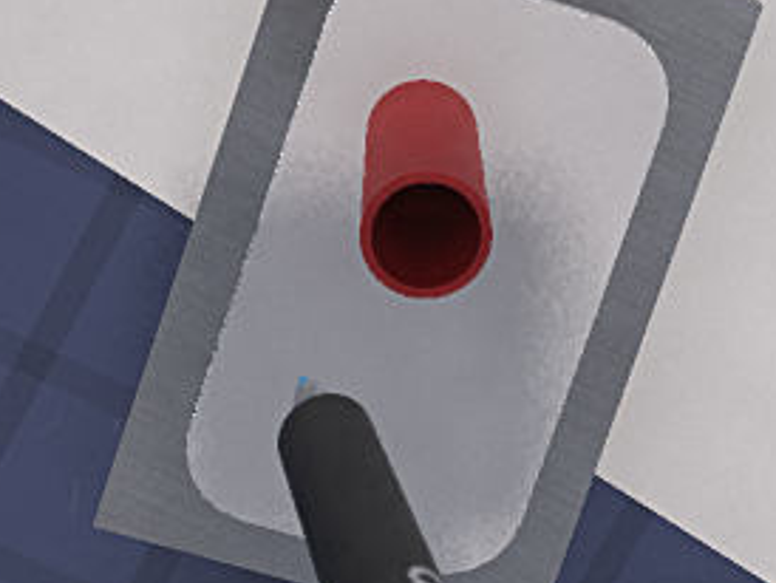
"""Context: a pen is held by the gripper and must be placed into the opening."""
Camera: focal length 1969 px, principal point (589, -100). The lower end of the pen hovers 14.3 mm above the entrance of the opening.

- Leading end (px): (303, 380)
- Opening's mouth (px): (426, 235)
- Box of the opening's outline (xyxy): [370, 182, 481, 288]
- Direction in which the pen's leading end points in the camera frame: [-0.27, -0.10, 0.96]
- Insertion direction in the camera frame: [-0.09, -0.15, 0.98]
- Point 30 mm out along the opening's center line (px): (430, 326)
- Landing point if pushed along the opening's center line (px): (309, 333)
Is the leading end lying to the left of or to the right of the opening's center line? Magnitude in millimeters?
13 mm left
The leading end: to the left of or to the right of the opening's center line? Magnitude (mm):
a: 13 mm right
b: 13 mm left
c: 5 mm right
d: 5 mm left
b
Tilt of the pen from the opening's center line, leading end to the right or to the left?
Left
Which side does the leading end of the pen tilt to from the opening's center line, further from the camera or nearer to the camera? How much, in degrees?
3° further
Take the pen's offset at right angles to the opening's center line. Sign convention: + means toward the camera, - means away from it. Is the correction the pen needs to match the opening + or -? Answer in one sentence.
The correction is +.
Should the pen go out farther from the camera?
No
